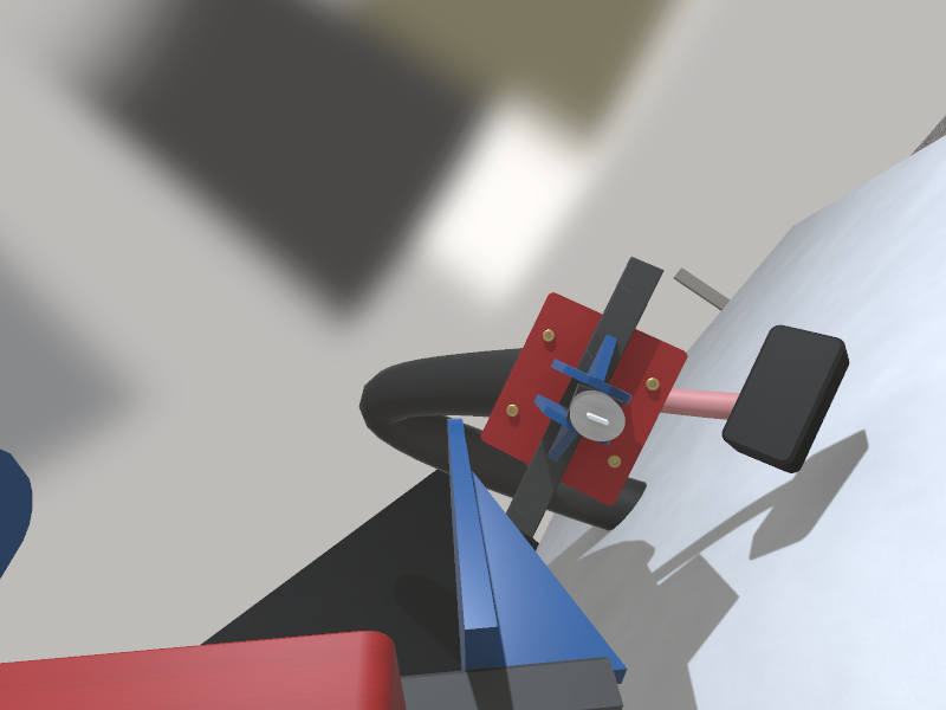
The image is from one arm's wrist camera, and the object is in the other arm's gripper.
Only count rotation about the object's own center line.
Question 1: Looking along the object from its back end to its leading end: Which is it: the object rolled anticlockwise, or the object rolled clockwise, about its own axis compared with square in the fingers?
clockwise

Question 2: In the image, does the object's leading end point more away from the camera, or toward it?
toward

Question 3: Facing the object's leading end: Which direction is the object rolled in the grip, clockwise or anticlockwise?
anticlockwise
